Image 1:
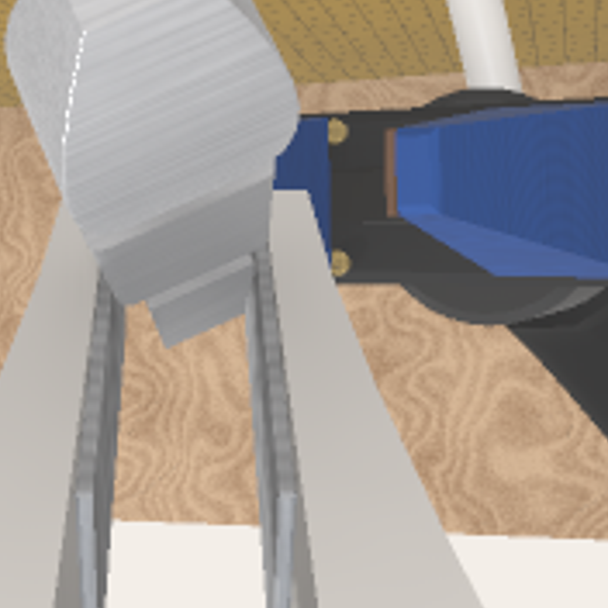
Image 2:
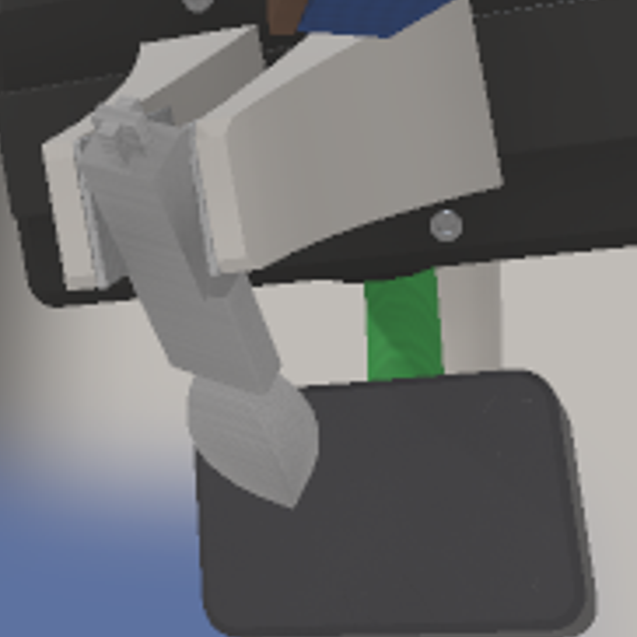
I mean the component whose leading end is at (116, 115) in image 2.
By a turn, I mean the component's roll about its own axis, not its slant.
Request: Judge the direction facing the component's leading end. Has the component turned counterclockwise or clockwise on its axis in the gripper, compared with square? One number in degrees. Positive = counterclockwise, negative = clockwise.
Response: -24

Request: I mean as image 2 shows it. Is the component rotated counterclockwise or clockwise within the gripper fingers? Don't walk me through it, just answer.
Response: Clockwise

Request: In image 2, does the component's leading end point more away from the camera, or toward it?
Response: Toward

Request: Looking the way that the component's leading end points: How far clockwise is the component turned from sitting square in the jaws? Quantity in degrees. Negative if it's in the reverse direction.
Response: -24
